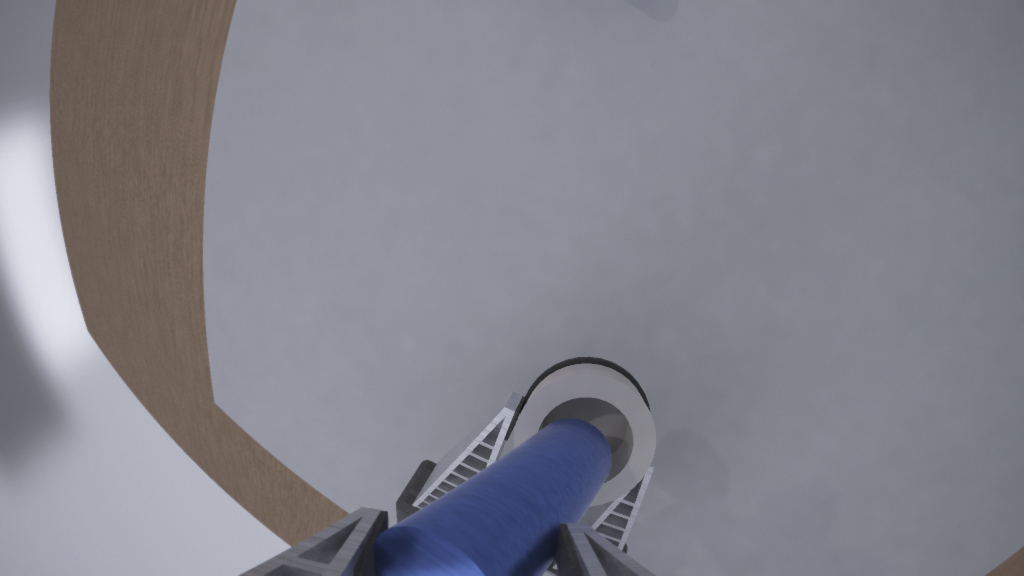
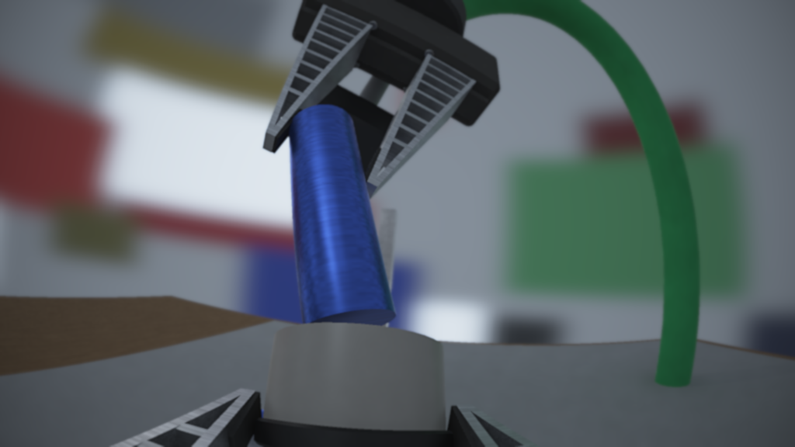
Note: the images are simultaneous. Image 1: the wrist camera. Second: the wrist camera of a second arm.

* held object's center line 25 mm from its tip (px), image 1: (538, 491)
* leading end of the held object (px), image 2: (350, 324)

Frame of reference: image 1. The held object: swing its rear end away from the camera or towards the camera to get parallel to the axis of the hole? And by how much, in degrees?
1.0 degrees away
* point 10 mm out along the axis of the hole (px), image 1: (584, 456)
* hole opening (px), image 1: (584, 443)
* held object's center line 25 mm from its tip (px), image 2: (335, 235)
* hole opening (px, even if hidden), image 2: (358, 350)

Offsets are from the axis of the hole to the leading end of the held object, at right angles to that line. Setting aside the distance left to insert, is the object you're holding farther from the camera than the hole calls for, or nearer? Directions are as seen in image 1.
Farther

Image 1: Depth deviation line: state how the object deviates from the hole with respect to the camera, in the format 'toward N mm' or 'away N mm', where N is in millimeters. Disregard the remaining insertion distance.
away 2.2 mm

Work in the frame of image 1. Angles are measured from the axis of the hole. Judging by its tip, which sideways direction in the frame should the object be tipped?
Left

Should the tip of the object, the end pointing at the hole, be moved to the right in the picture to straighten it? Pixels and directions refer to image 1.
No
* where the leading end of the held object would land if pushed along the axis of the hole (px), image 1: (572, 450)
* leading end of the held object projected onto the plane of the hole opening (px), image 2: (348, 346)
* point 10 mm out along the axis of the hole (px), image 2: (360, 313)
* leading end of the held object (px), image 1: (571, 457)

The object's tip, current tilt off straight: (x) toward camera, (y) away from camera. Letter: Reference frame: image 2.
y

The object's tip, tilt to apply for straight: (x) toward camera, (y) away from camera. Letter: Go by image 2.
x
